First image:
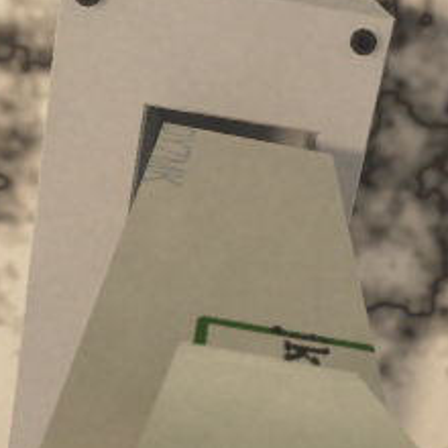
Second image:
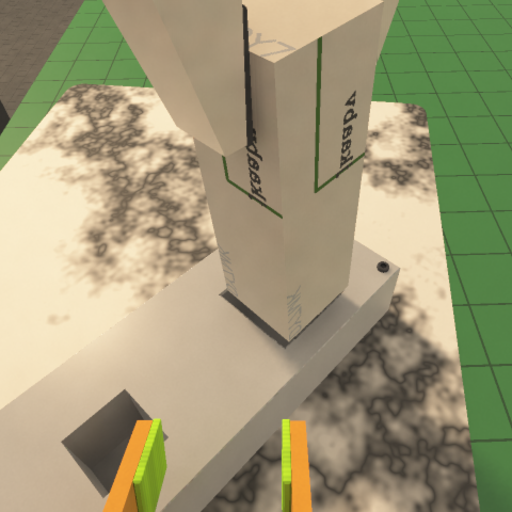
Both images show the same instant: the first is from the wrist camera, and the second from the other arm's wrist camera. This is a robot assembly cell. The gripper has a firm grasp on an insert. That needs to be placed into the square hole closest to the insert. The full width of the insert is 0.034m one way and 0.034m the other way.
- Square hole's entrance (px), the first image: (219, 200)
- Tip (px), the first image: (232, 215)
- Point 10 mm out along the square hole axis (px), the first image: (216, 219)
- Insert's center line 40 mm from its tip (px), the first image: (222, 324)
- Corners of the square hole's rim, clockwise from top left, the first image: (147, 106), (317, 135), (286, 288), (124, 262)
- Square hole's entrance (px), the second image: (282, 292)
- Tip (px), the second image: (287, 287)
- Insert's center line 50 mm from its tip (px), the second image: (283, 197)
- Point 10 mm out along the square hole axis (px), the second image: (282, 277)
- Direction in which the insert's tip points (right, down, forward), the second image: [0.04, 0.63, 0.78]
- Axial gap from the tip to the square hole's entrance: 6.3 mm
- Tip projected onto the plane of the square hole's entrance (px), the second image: (287, 297)
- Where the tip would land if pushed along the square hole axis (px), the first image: (233, 203)
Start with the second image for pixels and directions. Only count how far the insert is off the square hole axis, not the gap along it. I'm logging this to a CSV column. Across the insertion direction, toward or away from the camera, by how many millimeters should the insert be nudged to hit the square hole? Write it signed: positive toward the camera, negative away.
-2.3
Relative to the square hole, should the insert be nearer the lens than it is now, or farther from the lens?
Farther
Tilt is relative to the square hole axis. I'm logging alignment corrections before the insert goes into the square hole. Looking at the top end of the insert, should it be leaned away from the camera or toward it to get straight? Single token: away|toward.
away
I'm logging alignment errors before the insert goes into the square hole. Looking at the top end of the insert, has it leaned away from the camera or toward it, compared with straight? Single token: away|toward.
toward
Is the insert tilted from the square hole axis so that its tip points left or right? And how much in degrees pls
Right, 1.7°
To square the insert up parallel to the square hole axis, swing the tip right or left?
Left
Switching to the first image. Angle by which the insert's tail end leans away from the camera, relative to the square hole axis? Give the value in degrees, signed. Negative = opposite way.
2.3
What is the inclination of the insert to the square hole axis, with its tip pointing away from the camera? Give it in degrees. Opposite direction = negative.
-2.3
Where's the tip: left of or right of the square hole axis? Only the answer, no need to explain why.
Right
